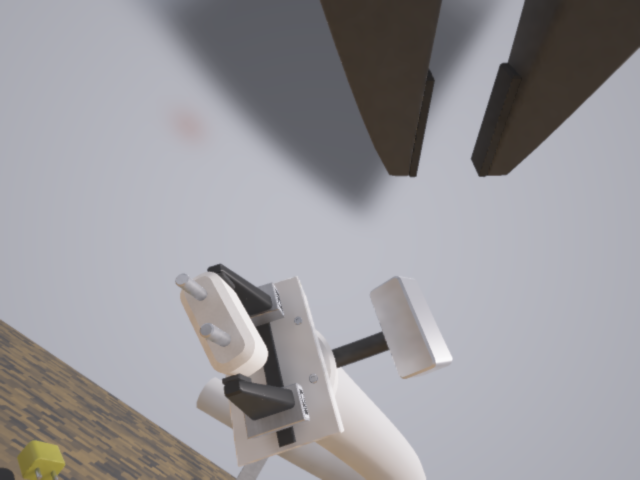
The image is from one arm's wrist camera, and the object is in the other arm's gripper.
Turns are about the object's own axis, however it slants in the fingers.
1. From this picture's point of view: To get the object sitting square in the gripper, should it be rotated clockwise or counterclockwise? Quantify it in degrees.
clockwise, 17°
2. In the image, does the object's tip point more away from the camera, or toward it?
toward
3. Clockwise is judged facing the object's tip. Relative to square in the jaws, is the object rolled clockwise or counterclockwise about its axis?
counterclockwise
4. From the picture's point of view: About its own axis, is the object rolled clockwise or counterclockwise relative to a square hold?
counterclockwise
